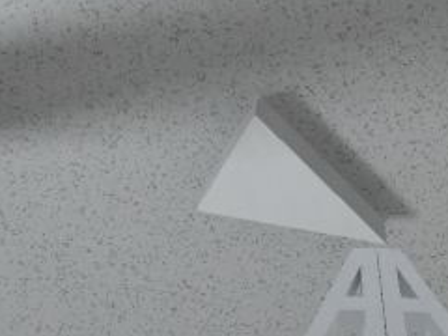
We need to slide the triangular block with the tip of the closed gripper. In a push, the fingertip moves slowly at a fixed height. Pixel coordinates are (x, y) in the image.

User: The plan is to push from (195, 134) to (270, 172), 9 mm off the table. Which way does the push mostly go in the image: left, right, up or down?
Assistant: right

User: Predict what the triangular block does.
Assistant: It slides along with almost no turn.
